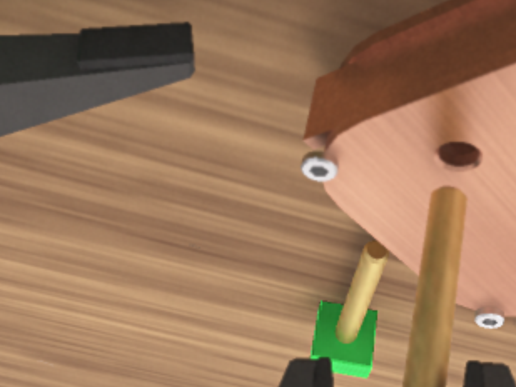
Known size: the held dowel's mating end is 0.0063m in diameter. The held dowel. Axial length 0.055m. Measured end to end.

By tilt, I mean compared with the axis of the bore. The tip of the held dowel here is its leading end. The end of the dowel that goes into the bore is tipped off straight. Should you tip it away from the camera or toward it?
away
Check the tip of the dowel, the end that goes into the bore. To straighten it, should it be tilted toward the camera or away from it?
Away from it
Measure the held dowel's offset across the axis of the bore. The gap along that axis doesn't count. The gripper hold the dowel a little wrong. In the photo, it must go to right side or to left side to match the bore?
Right side
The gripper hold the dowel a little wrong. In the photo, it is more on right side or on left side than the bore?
Left side
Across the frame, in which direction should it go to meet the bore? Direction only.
right
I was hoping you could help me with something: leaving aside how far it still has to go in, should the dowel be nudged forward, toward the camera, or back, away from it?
forward
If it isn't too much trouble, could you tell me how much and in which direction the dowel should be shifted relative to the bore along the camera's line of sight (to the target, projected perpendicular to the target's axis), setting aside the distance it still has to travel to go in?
5.4 mm toward the camera
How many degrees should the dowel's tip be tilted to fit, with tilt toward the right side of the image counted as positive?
-4.5°
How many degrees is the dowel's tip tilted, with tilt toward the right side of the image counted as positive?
4.5°
